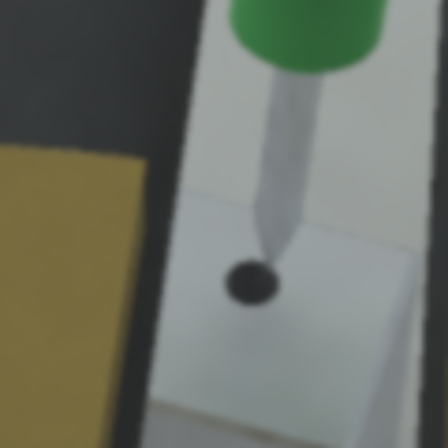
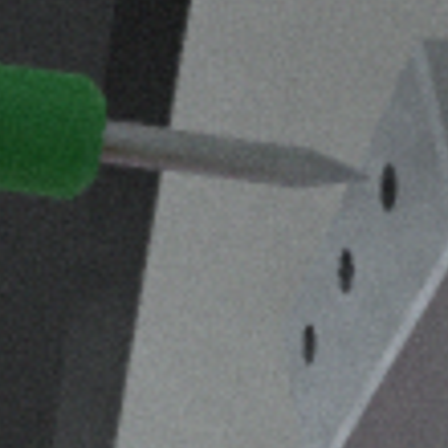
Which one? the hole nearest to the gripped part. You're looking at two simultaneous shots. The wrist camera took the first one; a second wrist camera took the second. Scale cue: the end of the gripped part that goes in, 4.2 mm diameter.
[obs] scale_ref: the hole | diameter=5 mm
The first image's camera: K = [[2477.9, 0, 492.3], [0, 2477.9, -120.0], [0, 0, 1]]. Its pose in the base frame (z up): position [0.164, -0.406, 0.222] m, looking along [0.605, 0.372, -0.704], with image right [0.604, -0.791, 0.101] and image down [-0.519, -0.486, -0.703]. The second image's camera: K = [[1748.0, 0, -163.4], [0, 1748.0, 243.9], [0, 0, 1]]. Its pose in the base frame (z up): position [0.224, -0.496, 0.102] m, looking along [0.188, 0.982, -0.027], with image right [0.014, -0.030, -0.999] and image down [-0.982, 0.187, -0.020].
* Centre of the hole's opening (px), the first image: [252, 282]
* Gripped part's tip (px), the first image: [269, 268]
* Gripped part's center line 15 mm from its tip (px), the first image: [287, 145]
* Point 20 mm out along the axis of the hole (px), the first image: [260, 139]
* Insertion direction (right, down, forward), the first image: [-0.10, 0.70, 0.70]
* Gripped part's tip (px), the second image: [367, 176]
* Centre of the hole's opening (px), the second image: [388, 187]
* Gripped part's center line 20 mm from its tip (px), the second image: [168, 149]
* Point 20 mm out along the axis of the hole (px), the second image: [191, 183]
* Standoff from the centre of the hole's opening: 2.5 mm
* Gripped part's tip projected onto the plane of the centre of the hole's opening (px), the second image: [392, 177]
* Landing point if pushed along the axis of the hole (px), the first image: [268, 285]
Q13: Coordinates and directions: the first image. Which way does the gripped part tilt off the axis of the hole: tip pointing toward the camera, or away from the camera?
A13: Toward
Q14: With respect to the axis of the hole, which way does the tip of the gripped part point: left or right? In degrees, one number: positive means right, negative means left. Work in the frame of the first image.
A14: -3
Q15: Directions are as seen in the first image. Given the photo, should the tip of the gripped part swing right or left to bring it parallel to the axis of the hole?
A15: Right
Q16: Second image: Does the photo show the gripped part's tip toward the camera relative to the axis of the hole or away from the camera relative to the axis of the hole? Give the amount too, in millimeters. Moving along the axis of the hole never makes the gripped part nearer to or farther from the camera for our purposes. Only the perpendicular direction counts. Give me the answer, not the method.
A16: Toward, 1.0 mm
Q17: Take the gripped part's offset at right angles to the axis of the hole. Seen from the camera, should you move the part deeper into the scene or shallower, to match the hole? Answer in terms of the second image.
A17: Deeper
